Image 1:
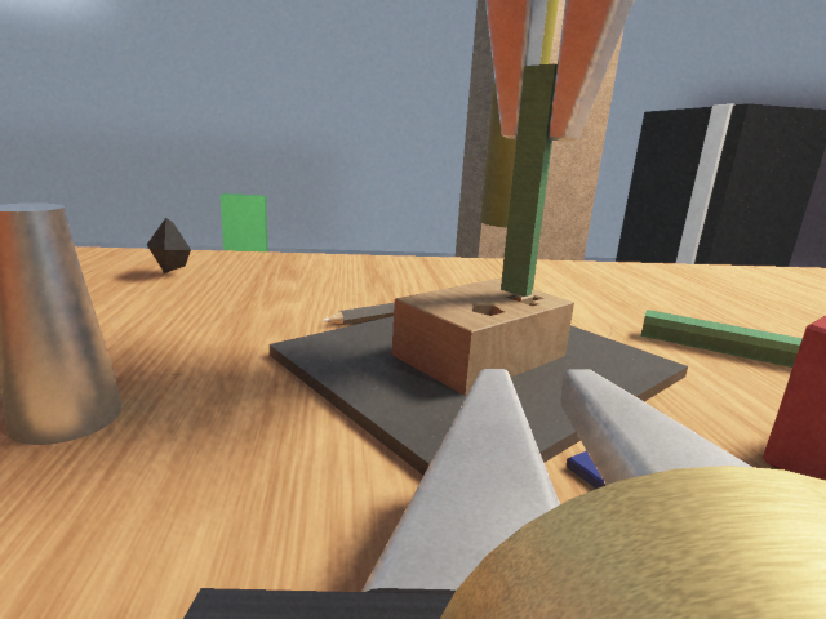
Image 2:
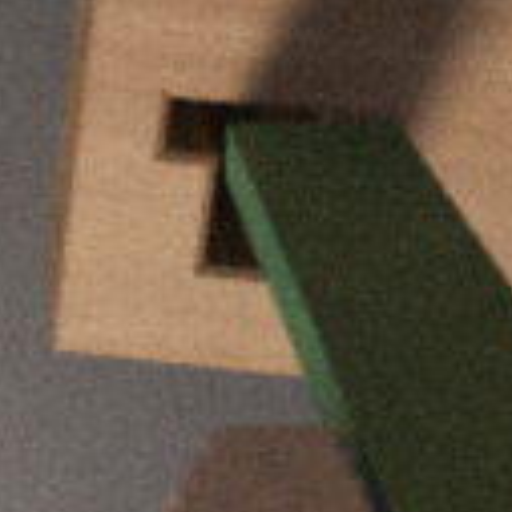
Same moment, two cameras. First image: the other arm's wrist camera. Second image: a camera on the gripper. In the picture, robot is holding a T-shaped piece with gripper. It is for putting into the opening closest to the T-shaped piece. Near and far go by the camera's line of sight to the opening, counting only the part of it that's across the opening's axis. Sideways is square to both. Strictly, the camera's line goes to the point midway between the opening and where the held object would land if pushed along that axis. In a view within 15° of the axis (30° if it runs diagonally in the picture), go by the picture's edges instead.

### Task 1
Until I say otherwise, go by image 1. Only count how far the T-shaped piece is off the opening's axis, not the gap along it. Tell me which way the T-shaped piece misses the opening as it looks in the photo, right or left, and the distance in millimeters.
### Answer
Left, 4 millimeters
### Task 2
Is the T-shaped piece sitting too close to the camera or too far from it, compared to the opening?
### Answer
Too far
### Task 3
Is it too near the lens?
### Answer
No
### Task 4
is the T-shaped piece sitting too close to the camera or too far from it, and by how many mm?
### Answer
too far from the camera, 3 mm
